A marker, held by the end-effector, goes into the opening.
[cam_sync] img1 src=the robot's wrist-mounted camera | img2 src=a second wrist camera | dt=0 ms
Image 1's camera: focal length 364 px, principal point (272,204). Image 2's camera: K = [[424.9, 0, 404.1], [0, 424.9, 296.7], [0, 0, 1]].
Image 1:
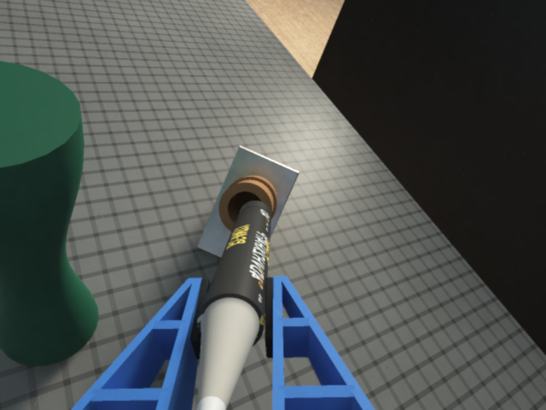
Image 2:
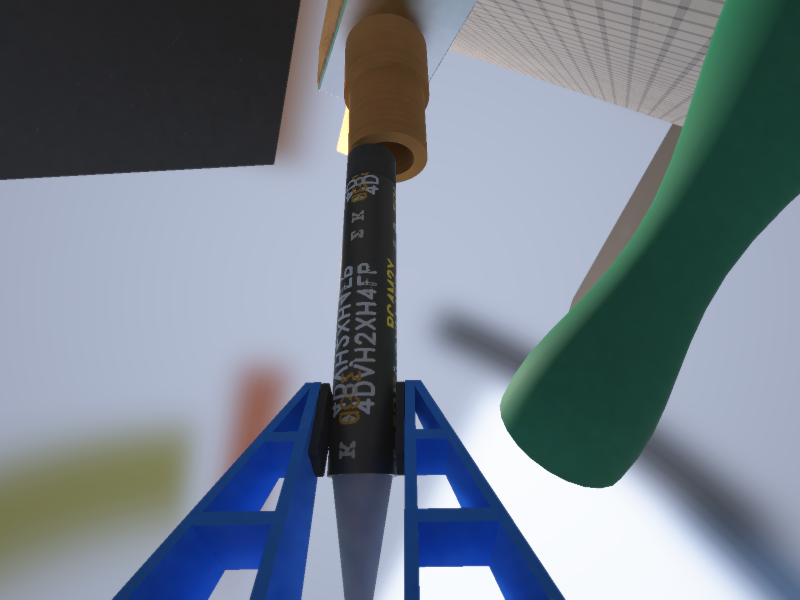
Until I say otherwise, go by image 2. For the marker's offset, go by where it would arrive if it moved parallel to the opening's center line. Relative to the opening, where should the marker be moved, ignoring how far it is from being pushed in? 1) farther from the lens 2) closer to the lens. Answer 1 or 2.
1
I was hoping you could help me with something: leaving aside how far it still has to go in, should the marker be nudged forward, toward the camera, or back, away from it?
back
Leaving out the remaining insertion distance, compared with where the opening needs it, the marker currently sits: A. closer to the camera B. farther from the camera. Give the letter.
A
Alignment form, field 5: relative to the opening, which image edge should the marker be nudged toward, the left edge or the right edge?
Right edge
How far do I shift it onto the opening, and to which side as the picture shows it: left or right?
6 mm to the right
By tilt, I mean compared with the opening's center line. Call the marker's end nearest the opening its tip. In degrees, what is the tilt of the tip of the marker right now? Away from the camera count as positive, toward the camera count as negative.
+7.2°
